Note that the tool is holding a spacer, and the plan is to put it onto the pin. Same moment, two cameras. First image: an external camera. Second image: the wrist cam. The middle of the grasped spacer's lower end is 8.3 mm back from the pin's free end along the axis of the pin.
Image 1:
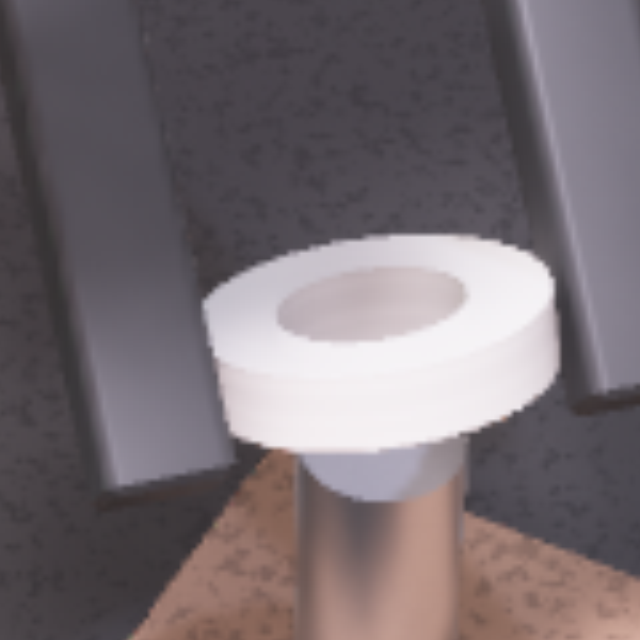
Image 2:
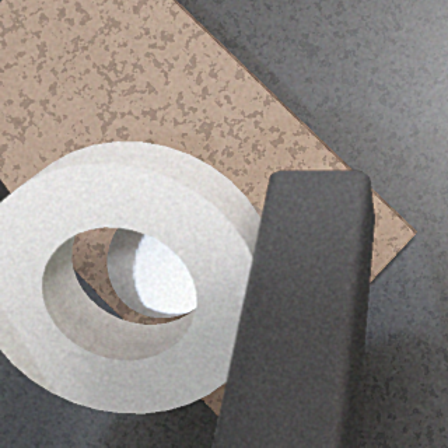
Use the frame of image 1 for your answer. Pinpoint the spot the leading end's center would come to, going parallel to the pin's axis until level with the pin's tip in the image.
(378, 441)
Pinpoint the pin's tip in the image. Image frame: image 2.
(164, 259)
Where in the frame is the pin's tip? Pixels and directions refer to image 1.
(382, 440)
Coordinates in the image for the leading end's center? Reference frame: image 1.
(381, 379)
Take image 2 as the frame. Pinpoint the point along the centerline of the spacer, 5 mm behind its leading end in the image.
(127, 284)
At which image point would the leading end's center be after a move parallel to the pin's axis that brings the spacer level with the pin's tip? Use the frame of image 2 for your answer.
(167, 258)
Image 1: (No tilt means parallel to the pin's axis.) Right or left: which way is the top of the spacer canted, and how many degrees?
Left, 8 degrees
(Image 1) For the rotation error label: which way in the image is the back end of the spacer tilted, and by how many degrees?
Left, 8°
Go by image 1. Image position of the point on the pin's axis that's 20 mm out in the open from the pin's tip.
(388, 287)
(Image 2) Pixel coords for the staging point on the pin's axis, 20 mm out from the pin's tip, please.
(96, 274)
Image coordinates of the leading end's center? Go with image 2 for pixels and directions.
(143, 264)
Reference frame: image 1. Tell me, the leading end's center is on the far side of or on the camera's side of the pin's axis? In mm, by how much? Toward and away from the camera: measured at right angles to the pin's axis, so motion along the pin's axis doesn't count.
Camera's side, 0.2 mm
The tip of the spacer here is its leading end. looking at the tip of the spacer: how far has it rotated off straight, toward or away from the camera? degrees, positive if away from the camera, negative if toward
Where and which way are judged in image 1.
-22°
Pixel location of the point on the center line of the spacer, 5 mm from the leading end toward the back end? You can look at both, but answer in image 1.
(374, 330)
